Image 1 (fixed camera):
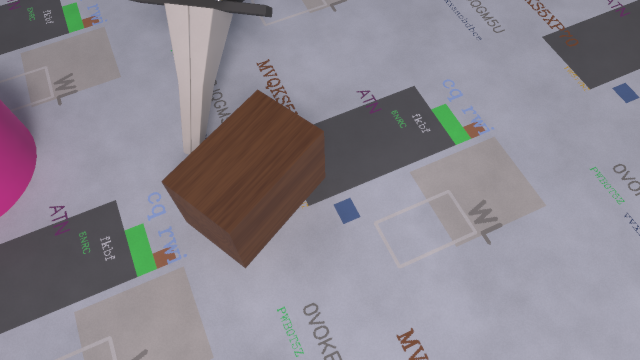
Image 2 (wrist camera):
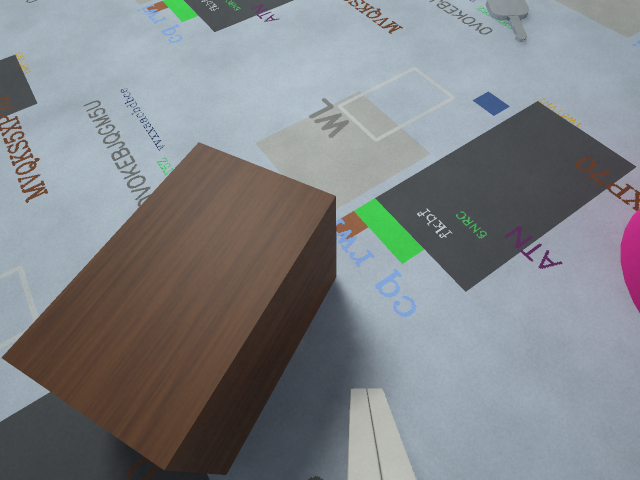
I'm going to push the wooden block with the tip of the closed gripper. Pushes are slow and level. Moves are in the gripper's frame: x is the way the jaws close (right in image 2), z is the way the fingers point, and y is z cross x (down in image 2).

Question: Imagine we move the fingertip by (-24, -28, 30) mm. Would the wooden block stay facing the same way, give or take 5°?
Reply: No.
